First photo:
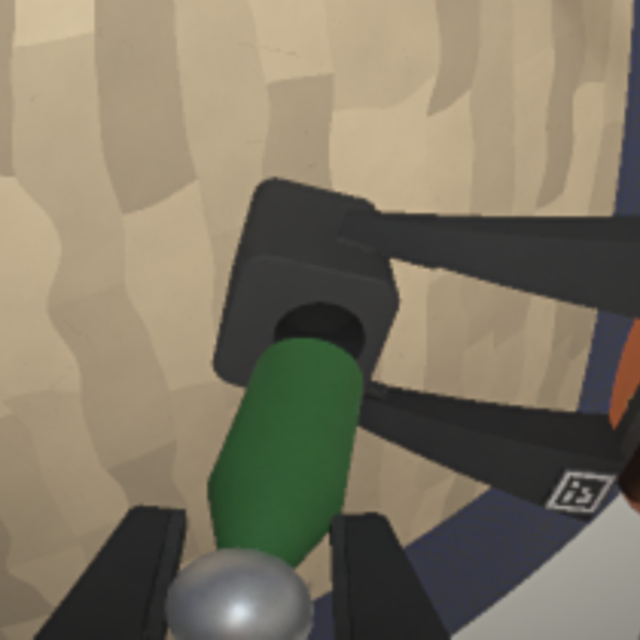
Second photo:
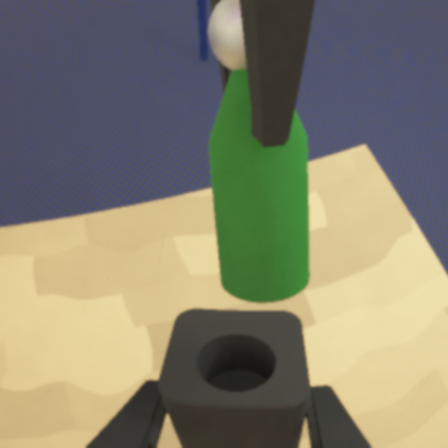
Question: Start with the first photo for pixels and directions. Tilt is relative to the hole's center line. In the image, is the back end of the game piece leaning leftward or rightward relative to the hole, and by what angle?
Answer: Leftward, 9°
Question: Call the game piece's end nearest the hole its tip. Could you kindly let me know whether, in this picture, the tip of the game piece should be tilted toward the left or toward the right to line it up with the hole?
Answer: The tip should be tilted toward the left.
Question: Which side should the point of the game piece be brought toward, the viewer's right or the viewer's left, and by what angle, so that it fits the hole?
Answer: The viewer's left, 9°
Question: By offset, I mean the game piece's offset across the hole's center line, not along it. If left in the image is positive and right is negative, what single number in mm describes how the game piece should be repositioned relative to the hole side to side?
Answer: -2.5 mm
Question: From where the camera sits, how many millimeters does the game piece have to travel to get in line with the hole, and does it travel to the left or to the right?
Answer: 2.5 mm, to the right
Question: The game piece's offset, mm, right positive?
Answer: -2.5 mm
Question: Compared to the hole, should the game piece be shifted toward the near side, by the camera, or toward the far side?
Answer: Toward the far side, 9.2 mm.
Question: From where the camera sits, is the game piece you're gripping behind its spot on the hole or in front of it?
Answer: In front
